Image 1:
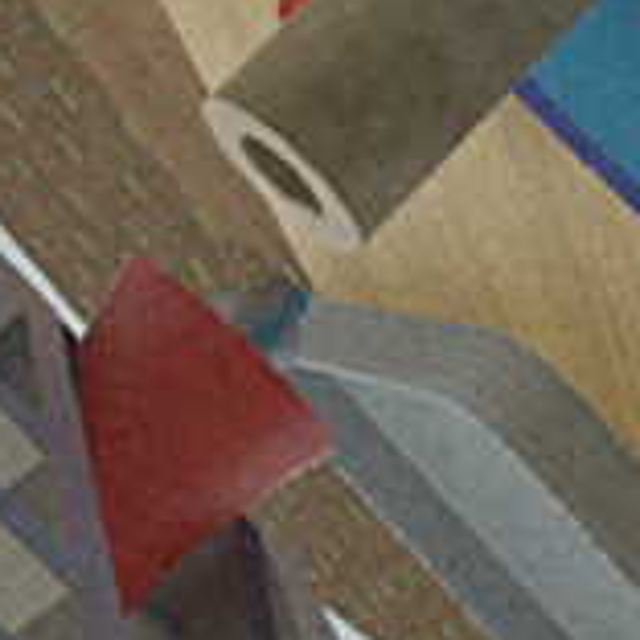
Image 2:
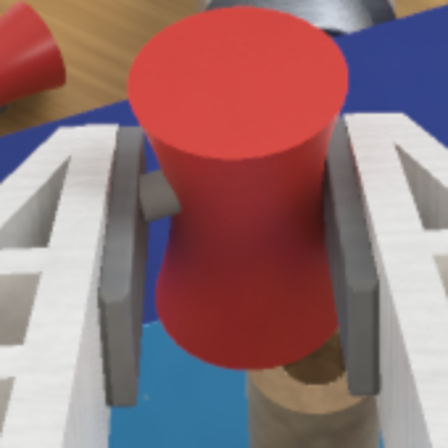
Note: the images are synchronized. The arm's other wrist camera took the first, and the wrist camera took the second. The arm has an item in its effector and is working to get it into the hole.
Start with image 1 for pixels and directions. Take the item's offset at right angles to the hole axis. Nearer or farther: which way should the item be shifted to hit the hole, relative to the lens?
Nearer
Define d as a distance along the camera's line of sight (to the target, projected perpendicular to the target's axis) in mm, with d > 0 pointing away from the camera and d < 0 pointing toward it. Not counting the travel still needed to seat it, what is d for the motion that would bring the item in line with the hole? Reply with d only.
-1.7
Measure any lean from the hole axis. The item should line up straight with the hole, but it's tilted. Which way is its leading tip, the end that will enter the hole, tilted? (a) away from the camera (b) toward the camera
b
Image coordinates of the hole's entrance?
[281, 176]
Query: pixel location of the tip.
[293, 287]
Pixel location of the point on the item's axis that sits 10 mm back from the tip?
[164, 423]
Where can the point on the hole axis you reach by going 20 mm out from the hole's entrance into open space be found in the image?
[15, 447]
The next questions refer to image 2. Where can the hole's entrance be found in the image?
[315, 353]
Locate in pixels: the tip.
[254, 329]
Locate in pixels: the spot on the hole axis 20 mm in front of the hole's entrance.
[317, 191]
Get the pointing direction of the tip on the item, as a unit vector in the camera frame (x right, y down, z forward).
[0.05, 0.75, 0.66]
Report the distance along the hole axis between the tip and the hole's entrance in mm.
3.4 mm
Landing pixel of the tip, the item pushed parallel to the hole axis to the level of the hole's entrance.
[255, 354]
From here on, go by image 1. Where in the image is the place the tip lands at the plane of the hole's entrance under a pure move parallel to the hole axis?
[337, 242]
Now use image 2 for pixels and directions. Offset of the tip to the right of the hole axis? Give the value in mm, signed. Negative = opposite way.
-4.9
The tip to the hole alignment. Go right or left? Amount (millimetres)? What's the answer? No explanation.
4.9 mm right
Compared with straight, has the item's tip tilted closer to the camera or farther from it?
Closer to the camera.
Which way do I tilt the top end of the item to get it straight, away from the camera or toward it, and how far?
Toward the camera, 2 degrees
